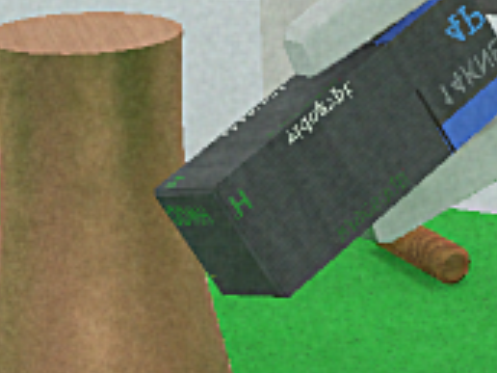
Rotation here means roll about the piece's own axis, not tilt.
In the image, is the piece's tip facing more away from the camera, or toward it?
Toward

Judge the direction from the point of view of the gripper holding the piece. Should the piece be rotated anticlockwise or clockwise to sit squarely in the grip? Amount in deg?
Anticlockwise, 13°

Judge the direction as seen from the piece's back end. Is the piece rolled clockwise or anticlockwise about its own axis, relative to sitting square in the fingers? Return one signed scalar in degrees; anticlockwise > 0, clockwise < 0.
-13
